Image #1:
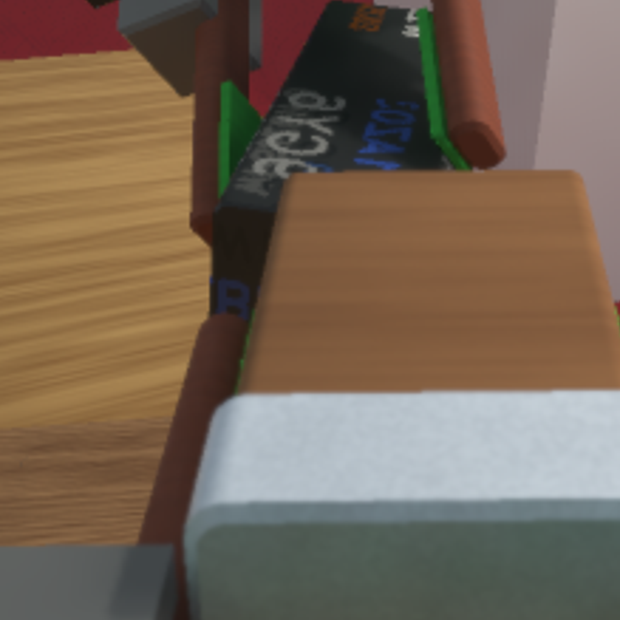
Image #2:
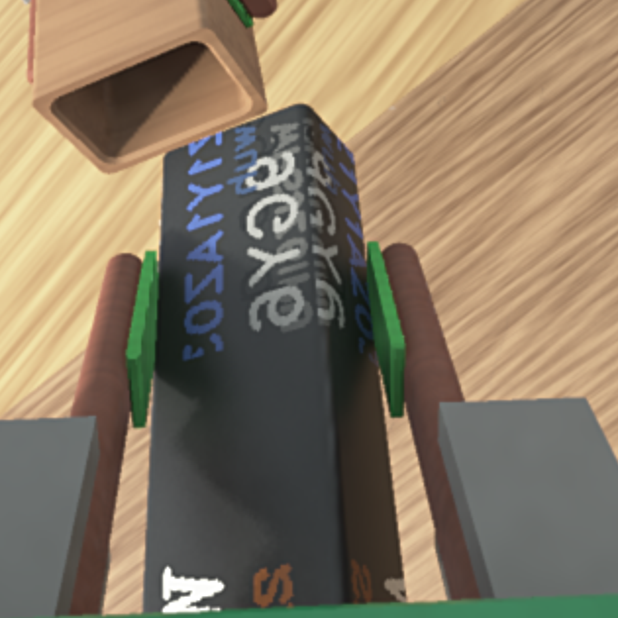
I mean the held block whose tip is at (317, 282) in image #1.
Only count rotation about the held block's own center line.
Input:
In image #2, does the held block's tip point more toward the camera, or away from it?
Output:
away
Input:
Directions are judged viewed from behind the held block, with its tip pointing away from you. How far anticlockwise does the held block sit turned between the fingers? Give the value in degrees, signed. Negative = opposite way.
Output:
29
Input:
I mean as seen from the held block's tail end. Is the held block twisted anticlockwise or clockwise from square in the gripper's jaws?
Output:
anticlockwise
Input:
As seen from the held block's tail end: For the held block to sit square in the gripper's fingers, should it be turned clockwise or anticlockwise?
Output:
clockwise
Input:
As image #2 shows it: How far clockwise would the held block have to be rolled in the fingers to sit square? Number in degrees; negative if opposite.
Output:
29
